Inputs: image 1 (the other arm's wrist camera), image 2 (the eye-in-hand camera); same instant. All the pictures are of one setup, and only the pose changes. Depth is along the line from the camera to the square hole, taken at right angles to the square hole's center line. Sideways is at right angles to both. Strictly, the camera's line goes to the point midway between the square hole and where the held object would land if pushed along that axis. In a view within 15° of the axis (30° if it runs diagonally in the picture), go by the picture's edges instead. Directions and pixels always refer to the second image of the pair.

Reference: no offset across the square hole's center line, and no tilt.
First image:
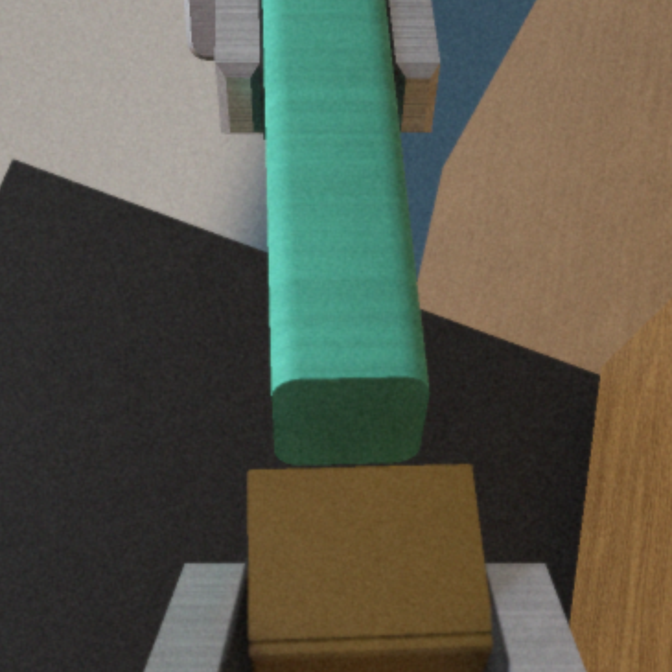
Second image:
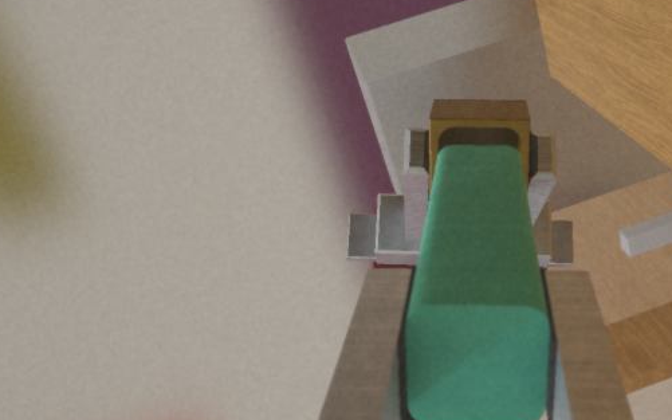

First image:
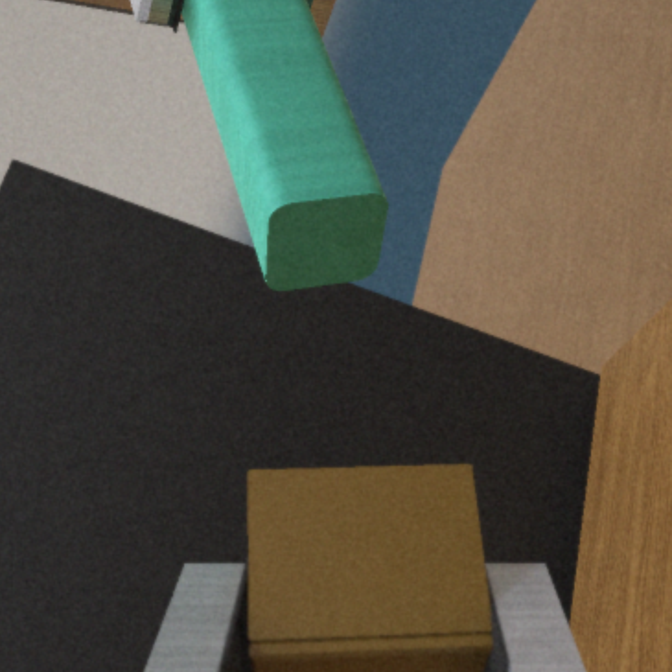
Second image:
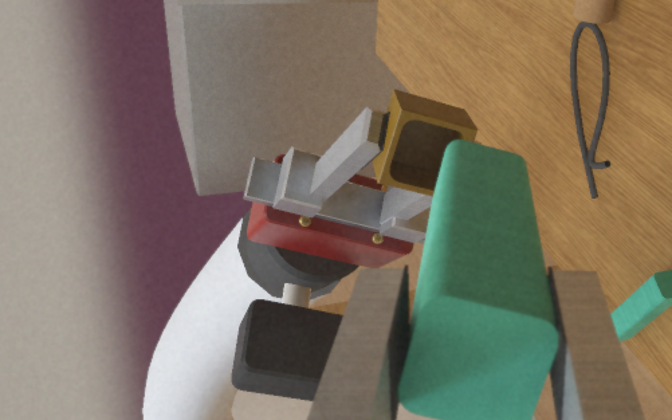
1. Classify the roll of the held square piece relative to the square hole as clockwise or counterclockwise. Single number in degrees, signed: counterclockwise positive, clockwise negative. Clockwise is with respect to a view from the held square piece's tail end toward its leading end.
4
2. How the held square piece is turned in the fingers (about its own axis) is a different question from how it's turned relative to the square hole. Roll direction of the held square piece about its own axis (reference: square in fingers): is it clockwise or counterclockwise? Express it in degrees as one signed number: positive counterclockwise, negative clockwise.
-15
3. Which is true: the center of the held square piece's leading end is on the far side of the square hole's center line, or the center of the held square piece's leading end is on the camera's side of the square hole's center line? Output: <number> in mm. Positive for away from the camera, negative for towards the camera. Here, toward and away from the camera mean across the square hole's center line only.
-11.9
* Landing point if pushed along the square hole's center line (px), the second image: (439, 112)

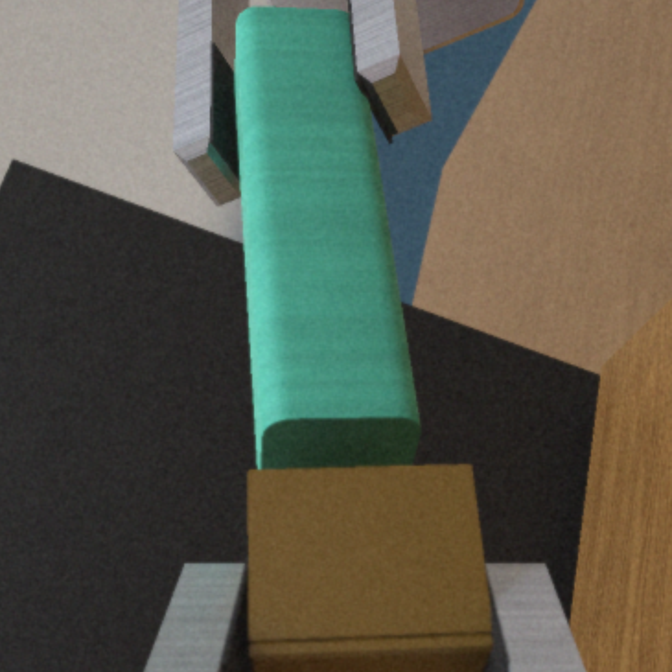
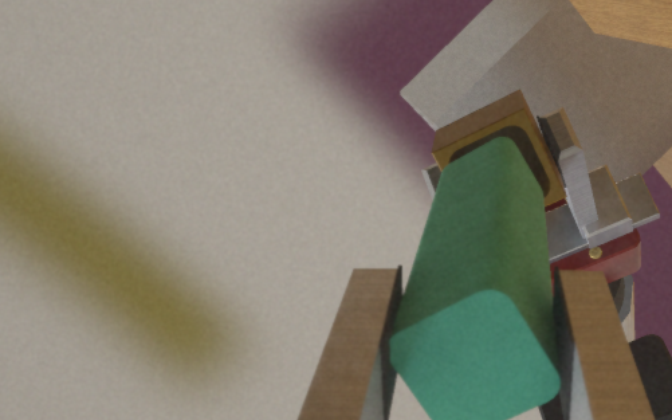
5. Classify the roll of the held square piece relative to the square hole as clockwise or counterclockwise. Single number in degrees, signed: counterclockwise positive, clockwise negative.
4
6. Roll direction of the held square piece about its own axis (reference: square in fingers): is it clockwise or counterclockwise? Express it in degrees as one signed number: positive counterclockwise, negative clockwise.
31
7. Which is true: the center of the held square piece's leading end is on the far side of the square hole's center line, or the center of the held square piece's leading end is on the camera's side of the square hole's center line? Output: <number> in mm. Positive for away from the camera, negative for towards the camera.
-0.2
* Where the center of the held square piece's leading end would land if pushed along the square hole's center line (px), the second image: (491, 175)

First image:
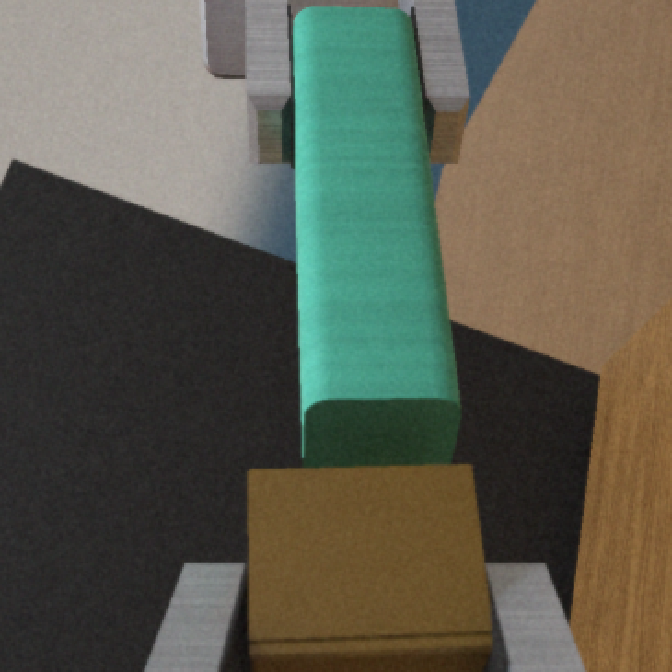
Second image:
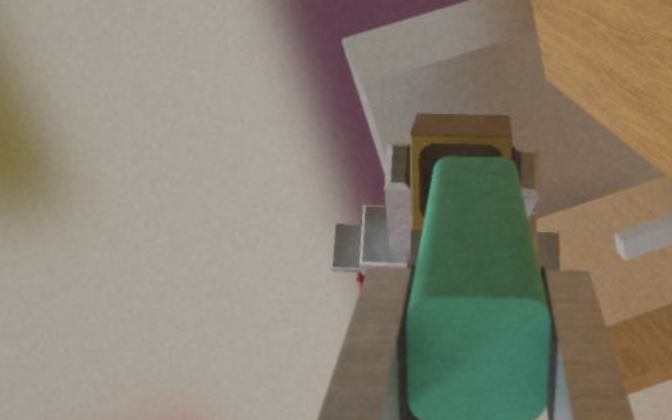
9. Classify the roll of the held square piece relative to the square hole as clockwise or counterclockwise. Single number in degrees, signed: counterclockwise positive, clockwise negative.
1
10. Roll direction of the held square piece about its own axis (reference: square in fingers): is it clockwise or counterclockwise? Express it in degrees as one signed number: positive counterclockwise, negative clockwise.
0
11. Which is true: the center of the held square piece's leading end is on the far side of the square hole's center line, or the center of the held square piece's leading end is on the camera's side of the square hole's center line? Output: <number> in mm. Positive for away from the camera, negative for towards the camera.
-0.7
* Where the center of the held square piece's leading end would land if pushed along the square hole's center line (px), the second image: (475, 182)

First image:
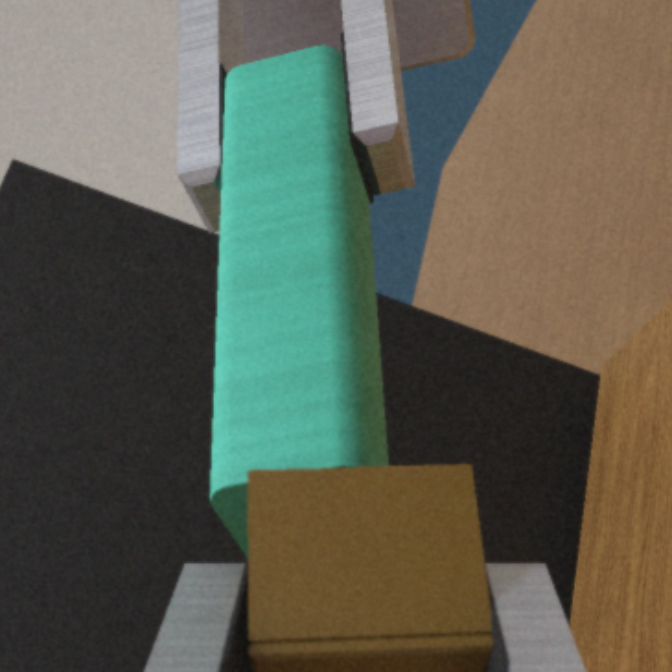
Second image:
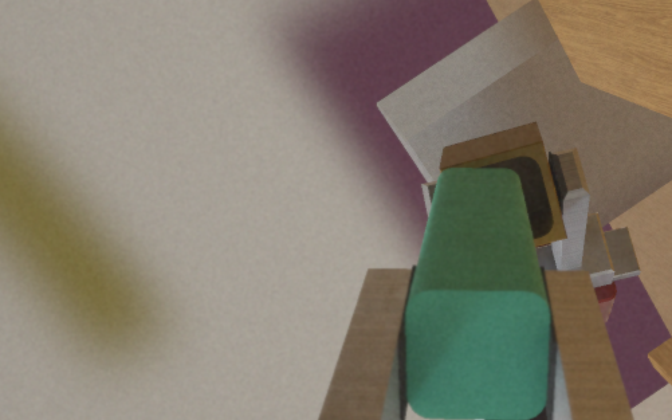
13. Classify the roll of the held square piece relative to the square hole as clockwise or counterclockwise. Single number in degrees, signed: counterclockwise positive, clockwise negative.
-16
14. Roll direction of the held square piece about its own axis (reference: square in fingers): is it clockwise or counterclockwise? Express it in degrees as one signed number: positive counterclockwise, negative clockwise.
0
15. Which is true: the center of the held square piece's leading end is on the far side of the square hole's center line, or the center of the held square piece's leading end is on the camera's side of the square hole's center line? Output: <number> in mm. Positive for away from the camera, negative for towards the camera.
0.4
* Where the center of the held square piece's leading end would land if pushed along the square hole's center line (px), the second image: (478, 207)

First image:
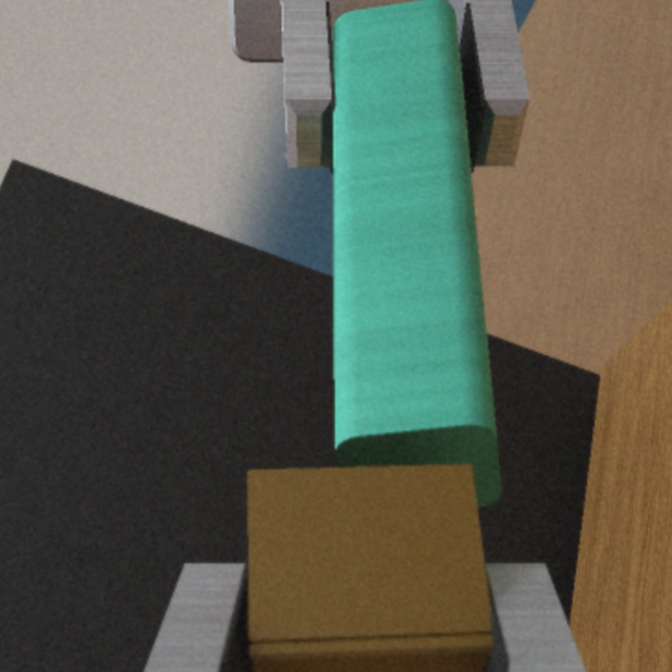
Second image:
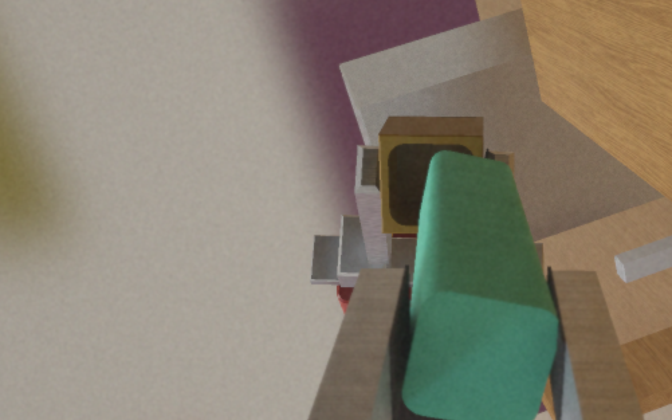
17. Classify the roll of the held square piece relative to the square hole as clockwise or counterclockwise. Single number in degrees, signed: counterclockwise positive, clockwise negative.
-12
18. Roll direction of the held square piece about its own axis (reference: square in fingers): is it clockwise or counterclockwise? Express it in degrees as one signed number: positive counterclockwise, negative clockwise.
-12
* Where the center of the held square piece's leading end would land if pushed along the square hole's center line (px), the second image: (466, 188)
